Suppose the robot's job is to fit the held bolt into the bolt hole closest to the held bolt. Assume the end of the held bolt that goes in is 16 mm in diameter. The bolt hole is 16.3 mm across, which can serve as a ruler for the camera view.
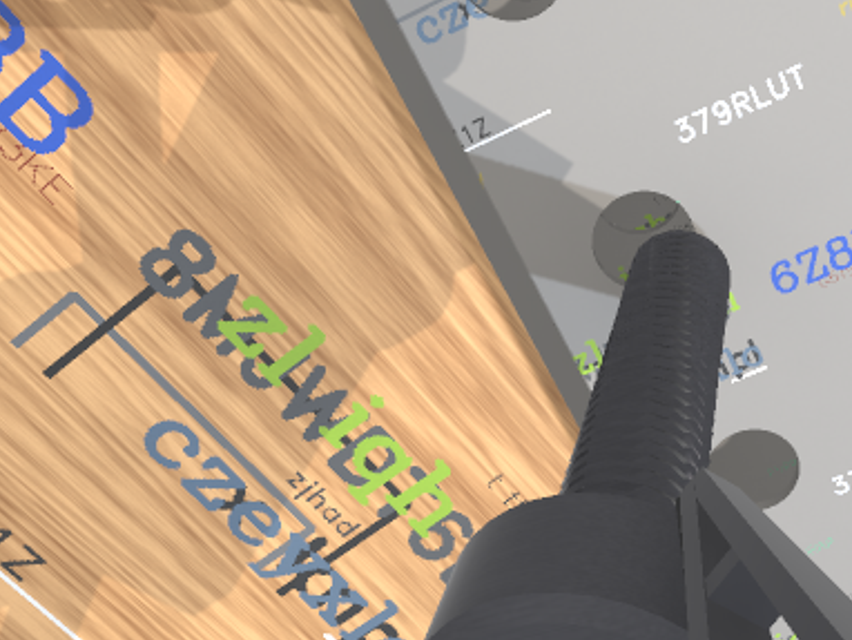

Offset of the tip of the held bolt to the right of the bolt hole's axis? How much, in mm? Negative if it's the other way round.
+4.9

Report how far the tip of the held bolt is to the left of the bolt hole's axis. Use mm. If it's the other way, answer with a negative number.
-4.9

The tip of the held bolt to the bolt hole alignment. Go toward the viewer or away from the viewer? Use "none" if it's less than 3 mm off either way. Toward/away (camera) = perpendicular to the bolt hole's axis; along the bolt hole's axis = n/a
toward

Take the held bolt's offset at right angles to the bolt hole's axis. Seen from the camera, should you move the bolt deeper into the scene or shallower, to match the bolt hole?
Shallower

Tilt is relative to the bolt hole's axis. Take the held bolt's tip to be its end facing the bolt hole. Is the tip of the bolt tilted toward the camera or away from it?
toward

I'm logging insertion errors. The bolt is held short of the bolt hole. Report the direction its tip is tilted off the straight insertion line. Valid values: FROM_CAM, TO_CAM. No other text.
TO_CAM

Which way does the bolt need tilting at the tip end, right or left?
Left

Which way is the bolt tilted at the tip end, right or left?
Right
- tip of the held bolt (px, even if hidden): (681, 274)
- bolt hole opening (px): (643, 241)
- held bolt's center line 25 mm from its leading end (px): (663, 353)
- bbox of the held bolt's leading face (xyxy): [635, 231, 727, 315]
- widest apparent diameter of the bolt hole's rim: 104 px
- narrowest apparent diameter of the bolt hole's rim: 98 px
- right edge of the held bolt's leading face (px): (727, 269)
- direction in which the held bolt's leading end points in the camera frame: [0.16, -0.49, 0.86]
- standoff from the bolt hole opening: 3.0 mm
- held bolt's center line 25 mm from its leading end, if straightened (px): (694, 337)
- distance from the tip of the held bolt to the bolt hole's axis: 7.3 mm
